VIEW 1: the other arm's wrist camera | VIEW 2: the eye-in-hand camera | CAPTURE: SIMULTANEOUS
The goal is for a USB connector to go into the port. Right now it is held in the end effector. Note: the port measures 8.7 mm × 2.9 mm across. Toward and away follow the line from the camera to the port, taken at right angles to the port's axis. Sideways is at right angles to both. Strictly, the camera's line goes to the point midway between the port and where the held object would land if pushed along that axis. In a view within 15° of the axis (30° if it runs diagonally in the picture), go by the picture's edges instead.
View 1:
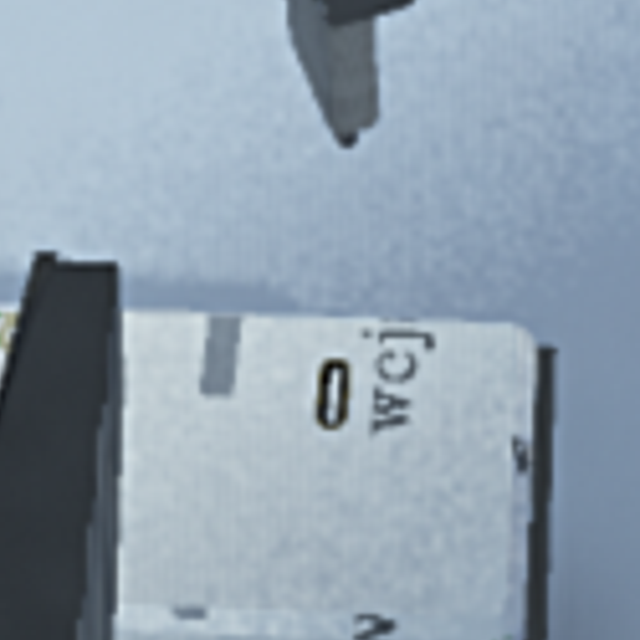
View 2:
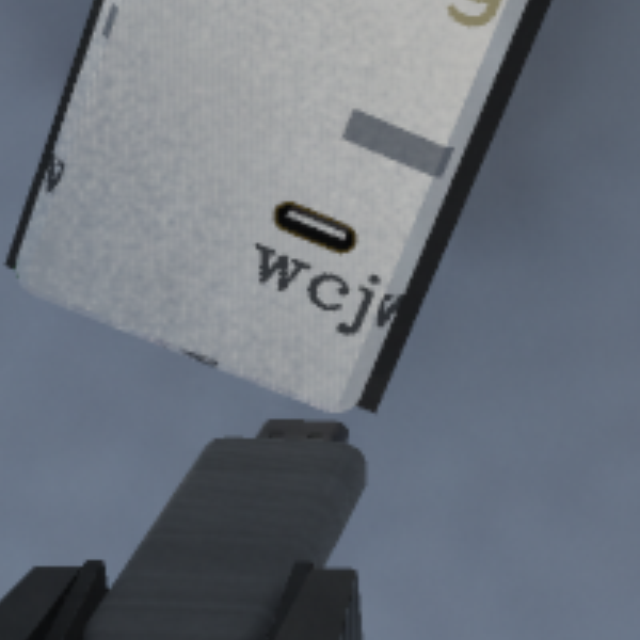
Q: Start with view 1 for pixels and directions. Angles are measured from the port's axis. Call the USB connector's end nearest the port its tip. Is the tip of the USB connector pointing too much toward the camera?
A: No
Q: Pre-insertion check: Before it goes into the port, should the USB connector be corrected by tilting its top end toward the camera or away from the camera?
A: Its top end should be tilted 3° away from the camera.
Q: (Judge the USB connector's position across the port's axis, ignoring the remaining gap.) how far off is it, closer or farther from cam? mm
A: farther, 8 mm
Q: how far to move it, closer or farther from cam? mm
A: closer, 8 mm
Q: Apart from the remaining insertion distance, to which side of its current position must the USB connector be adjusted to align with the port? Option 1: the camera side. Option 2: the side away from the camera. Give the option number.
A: 1
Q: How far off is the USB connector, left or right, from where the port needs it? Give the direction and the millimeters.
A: 2 mm right
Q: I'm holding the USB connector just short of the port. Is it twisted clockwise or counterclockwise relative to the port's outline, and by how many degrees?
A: Counterclockwise, 24 degrees.
